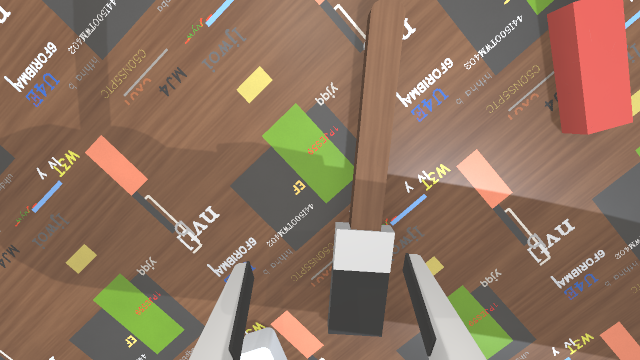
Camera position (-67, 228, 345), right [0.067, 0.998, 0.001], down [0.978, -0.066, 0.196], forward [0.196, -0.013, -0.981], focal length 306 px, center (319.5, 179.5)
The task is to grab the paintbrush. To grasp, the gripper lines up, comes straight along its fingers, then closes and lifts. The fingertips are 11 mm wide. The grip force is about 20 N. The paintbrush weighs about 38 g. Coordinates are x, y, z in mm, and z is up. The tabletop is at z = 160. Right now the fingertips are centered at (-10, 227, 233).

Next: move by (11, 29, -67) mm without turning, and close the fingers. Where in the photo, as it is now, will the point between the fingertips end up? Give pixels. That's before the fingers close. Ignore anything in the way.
(373, 227)

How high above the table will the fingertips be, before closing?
5 mm

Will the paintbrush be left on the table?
No
